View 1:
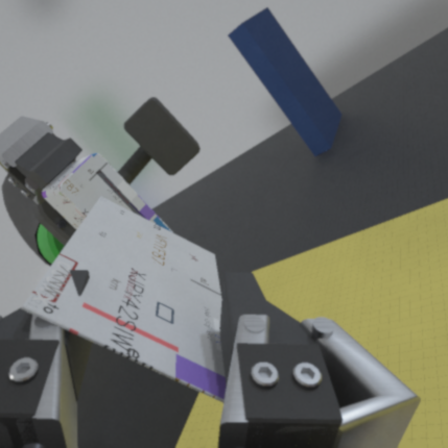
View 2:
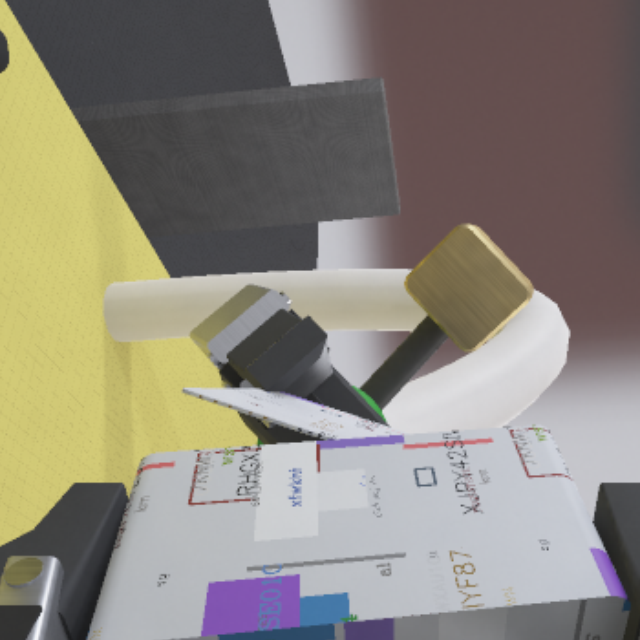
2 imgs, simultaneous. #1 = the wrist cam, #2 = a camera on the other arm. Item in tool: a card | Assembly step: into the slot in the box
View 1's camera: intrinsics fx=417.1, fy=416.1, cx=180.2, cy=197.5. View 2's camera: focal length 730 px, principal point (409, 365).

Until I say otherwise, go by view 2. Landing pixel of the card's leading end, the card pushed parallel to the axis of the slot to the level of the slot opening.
(323, 466)

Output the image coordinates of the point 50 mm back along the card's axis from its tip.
(348, 424)

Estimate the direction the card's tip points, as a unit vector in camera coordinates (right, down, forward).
[-0.01, -0.04, -1.00]

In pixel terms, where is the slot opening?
(356, 464)

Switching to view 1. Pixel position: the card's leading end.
(158, 226)

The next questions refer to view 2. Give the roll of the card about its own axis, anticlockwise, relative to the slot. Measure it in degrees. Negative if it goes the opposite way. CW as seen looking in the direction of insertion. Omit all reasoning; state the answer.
+20

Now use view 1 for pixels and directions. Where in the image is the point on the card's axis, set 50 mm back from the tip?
(147, 283)

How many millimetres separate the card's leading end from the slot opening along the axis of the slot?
8 mm

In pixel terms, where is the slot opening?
(141, 217)

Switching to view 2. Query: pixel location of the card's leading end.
(322, 437)

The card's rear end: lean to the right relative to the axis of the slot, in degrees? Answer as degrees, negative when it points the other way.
+6

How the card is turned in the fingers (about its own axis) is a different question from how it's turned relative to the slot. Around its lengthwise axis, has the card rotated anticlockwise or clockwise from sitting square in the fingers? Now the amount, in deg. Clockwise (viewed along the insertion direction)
clockwise, 28 degrees

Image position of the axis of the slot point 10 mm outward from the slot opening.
(353, 429)

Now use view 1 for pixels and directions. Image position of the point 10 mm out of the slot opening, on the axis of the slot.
(151, 217)

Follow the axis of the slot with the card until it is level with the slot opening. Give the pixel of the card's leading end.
(150, 226)

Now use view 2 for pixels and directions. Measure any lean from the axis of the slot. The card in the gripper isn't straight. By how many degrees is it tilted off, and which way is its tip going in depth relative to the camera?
34°, tip toward the camera

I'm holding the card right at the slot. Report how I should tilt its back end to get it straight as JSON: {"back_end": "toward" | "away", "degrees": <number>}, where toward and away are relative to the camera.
{"back_end": "toward", "degrees": 34}

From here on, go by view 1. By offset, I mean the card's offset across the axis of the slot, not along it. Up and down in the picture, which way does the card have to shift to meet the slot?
Up

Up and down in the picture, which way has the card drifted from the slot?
Down
